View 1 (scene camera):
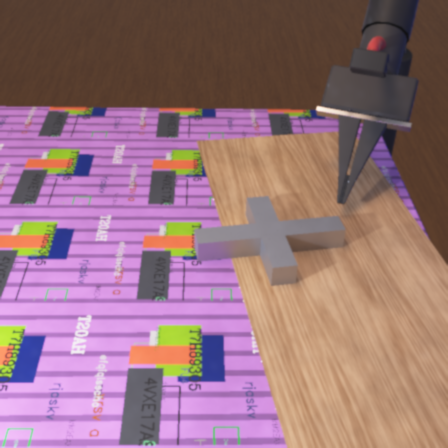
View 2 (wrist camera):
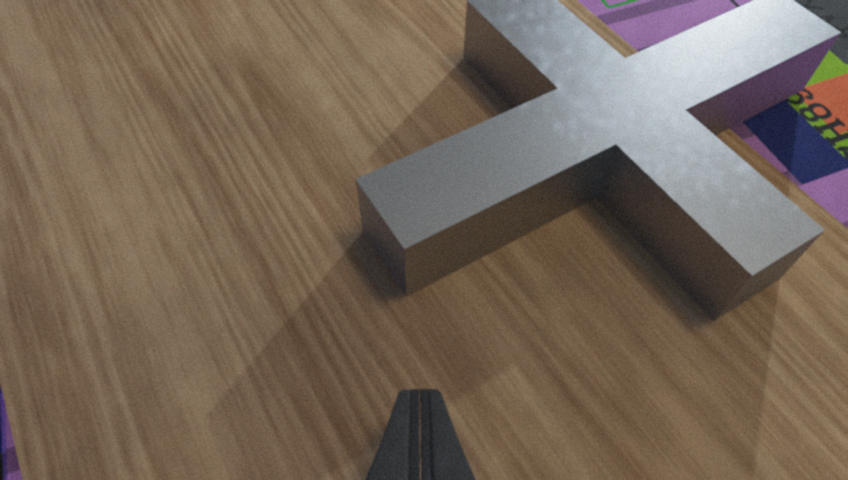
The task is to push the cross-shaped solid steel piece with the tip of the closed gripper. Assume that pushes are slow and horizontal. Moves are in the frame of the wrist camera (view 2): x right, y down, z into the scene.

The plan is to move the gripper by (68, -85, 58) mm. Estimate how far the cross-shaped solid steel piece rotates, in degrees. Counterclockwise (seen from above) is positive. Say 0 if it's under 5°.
0

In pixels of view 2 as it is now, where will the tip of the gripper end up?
(630, 87)

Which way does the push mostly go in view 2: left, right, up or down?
up

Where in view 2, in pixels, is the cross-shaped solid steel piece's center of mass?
(610, 128)

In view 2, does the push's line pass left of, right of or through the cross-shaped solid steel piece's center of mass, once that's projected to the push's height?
Through it

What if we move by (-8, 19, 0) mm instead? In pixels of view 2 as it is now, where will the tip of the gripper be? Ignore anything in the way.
(385, 476)

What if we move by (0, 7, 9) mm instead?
(420, 414)
